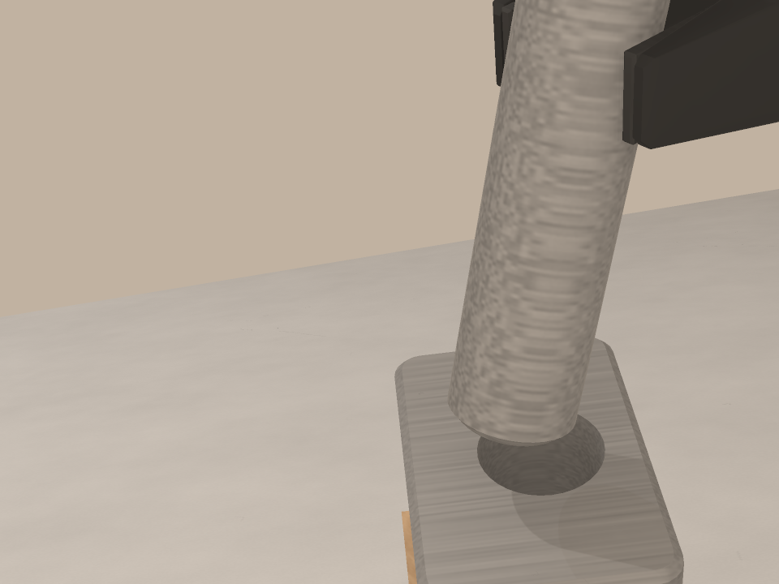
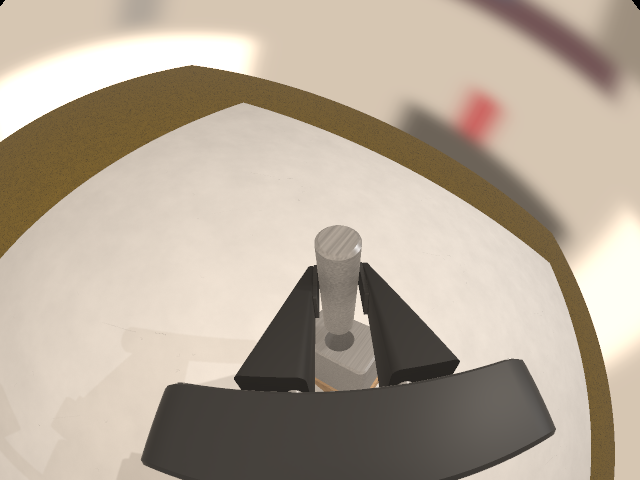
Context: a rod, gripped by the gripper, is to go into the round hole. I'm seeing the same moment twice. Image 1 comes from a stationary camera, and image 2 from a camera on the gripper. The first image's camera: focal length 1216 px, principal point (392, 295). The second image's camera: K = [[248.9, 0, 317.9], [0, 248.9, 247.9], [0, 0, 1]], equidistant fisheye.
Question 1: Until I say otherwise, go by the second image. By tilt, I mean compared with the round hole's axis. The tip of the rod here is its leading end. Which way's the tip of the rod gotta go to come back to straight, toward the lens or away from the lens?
Toward
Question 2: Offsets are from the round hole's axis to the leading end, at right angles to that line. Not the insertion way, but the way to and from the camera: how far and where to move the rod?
7.3 mm closer to the camera
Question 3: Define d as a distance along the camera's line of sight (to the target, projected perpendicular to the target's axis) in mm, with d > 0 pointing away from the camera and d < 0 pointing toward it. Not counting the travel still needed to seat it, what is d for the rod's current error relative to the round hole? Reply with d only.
7.3
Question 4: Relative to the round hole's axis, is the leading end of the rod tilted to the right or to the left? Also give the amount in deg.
Left, 1°
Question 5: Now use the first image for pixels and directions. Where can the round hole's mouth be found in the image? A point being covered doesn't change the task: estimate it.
(540, 449)
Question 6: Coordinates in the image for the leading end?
(509, 417)
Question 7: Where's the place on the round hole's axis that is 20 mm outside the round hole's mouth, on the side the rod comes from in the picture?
(538, 366)
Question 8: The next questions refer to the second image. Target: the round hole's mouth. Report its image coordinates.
(339, 339)
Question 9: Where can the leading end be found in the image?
(338, 322)
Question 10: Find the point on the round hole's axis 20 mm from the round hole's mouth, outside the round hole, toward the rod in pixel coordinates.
(338, 323)
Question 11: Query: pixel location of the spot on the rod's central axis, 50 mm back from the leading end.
(338, 288)
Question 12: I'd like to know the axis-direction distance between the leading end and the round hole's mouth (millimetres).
12.7 mm
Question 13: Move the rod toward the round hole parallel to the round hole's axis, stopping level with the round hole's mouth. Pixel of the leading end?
(339, 332)
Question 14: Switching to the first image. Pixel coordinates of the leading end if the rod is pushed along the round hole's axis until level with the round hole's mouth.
(512, 469)
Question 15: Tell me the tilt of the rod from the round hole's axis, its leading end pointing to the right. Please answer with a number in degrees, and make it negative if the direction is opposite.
-12
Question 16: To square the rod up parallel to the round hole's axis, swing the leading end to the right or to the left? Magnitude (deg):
Right, 12°
